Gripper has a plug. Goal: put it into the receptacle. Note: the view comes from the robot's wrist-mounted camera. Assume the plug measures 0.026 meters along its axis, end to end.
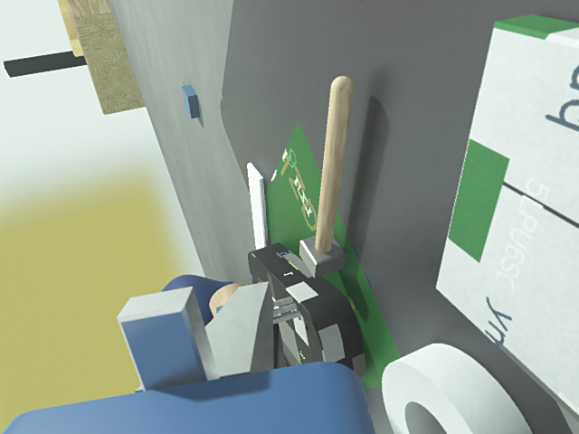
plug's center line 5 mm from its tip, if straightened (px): x=282, y=311

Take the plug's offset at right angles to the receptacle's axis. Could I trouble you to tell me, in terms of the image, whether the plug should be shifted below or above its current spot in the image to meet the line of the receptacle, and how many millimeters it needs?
Below, 4 mm
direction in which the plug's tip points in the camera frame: [0.96, -0.23, 0.15]
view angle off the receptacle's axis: 74.6°
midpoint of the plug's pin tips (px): x=296, y=305

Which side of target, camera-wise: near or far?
Near.

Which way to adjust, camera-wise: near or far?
Far.
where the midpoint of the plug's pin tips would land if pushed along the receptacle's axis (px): x=302, y=303
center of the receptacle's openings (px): x=299, y=319

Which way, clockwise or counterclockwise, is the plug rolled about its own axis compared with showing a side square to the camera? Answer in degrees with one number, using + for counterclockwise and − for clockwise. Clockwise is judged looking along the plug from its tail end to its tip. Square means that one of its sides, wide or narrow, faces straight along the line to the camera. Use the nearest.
-29.3

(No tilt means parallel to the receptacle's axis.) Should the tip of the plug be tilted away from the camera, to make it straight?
Yes

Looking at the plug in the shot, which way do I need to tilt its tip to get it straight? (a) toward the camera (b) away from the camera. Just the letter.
b
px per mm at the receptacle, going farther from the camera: 0.8
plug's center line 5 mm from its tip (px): x=281, y=310
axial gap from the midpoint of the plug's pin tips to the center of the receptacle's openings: 2 mm
